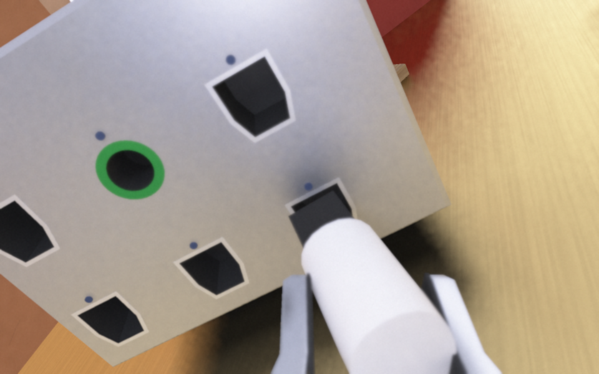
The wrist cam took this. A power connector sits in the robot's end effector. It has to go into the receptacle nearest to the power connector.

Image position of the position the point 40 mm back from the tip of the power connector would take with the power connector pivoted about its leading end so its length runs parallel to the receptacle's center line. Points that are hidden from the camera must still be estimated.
[357, 360]
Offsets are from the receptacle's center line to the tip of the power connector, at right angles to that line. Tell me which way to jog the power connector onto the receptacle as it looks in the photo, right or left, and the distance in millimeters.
Right, 2 millimeters
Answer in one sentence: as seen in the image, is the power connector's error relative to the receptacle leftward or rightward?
Its error is leftward.
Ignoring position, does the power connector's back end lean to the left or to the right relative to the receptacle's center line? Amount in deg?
Right, 9.0°
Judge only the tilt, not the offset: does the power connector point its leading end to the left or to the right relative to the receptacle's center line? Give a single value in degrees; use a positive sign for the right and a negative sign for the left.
-9.0
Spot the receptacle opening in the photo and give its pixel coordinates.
[326, 215]
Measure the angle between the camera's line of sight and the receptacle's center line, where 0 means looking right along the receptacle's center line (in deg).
34.1°
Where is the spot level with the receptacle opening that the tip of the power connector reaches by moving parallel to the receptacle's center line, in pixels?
[319, 213]
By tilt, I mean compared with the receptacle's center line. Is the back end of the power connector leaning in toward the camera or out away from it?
toward
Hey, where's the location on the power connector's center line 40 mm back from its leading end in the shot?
[392, 340]
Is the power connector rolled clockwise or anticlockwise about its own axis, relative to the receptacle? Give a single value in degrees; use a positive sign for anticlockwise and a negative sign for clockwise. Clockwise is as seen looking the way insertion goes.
-2.2
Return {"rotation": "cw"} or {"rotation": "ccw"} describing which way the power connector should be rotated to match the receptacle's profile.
{"rotation": "ccw"}
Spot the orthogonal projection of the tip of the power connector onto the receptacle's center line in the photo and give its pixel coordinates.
[329, 226]
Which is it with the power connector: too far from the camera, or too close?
Too close to the camera, 1 mm.
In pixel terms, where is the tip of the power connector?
[322, 224]
